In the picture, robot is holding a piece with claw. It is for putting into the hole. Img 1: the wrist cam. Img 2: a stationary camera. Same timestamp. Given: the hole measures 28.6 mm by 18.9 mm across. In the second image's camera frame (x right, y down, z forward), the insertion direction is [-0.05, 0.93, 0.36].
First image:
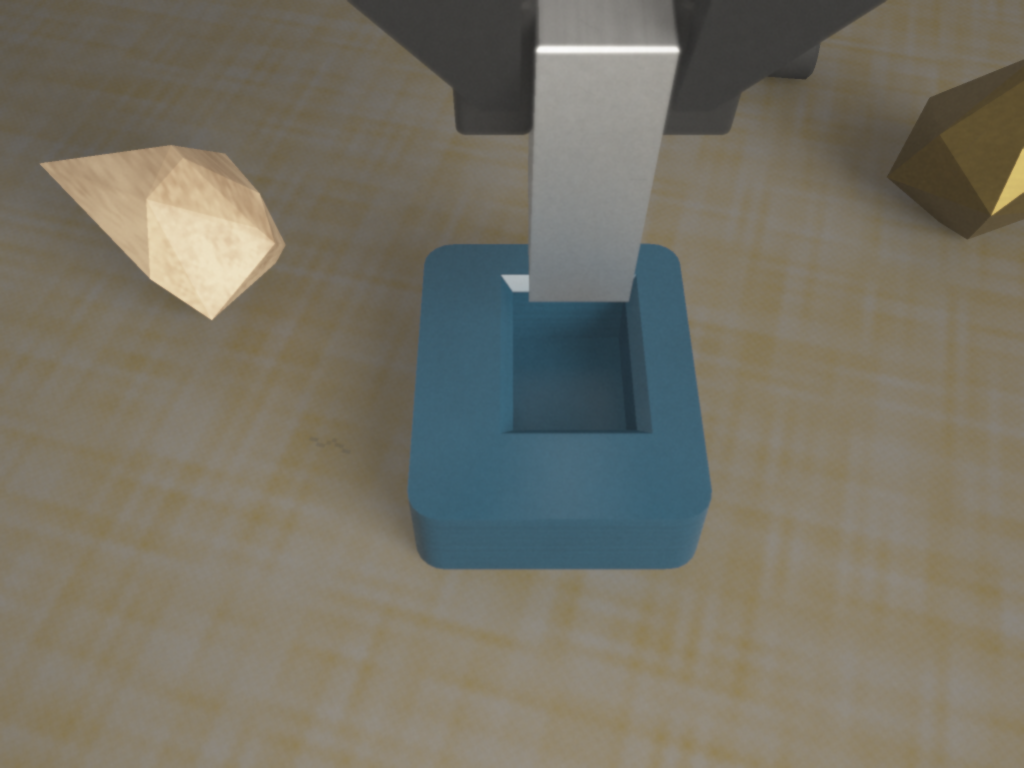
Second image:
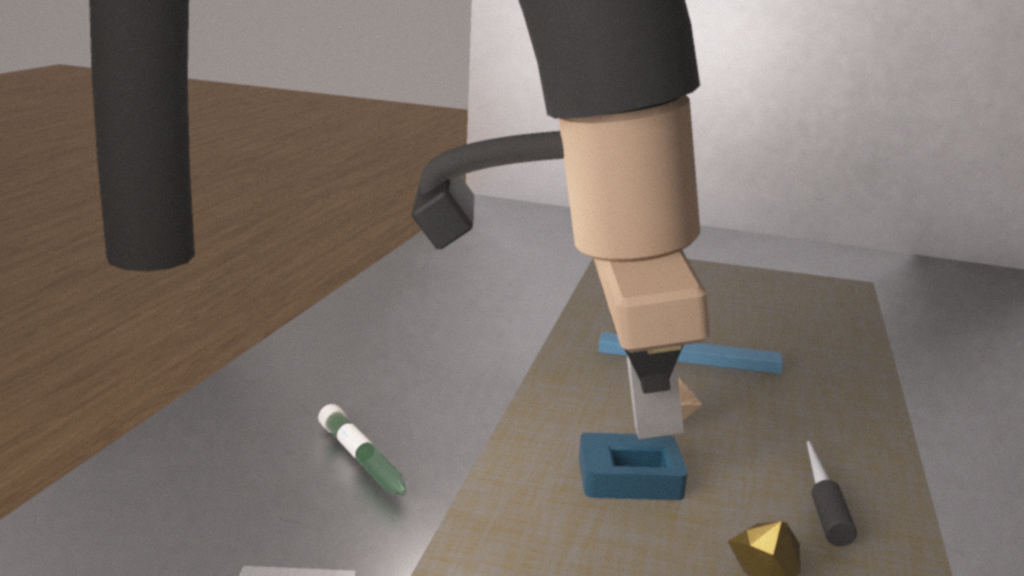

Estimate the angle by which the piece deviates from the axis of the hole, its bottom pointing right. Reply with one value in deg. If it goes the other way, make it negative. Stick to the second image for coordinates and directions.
+10.9
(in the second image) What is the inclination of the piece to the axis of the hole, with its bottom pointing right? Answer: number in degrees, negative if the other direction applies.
+10.9
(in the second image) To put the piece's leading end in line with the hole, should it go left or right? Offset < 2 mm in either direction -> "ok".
Left
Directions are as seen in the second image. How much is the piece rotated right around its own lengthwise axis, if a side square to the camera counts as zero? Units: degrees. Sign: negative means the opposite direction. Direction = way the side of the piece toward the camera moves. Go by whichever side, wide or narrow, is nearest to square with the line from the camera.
+6.5
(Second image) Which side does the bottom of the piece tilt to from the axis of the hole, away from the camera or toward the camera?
Away
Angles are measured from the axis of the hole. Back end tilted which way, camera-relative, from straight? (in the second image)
Toward the camera.
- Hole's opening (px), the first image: (572, 349)
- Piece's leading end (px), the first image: (576, 233)
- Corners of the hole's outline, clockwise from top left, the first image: (512, 283), (625, 283), (638, 422), (512, 422)
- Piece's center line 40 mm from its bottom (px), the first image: (596, 35)
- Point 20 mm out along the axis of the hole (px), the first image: (578, 260)
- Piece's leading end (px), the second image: (658, 429)
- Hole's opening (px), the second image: (639, 456)
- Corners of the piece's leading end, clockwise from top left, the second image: (634, 426), (678, 420), (683, 433), (638, 439)
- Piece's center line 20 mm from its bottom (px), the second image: (655, 397)
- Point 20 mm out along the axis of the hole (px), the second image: (643, 423)
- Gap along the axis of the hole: 16.9 mm
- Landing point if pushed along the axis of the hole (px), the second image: (655, 456)
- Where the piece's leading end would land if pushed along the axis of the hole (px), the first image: (571, 308)
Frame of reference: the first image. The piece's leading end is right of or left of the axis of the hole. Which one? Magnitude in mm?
Left, 0.5 mm
